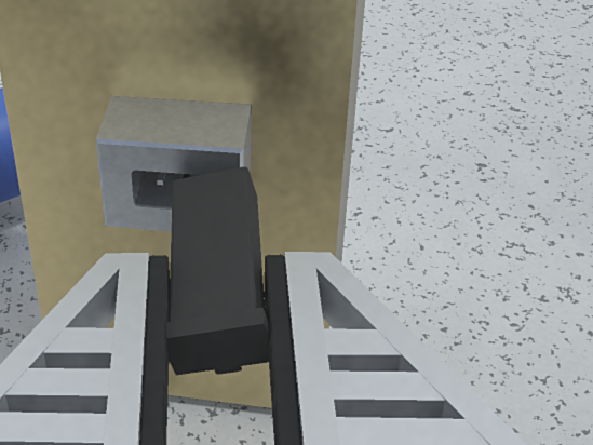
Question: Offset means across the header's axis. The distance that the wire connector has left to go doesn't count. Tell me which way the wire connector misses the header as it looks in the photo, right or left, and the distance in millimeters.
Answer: Right, 5.1 millimeters

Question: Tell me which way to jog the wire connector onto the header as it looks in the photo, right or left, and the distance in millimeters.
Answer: Left, 5.1 millimeters

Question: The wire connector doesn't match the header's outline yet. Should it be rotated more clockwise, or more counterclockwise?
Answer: It should be rotated more clockwise.

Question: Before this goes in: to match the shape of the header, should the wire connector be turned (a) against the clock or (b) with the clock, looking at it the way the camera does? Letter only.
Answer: b

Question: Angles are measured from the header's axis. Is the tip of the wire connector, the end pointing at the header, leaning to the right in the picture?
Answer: No

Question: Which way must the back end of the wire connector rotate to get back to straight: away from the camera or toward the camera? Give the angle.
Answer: Toward the camera, 2°

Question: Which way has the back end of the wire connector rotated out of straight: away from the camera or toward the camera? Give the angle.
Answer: Away from the camera, 2°

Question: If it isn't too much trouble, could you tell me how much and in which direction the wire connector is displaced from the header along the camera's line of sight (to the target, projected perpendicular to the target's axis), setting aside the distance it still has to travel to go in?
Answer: 2.8 mm toward the camera

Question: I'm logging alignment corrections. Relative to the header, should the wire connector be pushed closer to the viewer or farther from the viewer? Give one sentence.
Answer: It should be pushed farther from the viewer.

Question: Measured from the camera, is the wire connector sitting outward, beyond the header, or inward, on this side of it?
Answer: Inward

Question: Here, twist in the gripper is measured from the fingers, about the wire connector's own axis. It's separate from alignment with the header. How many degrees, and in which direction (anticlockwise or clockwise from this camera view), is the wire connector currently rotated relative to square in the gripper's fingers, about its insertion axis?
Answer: 14°, anticlockwise

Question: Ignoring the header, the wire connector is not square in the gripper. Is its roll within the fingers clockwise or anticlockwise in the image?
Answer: Anticlockwise
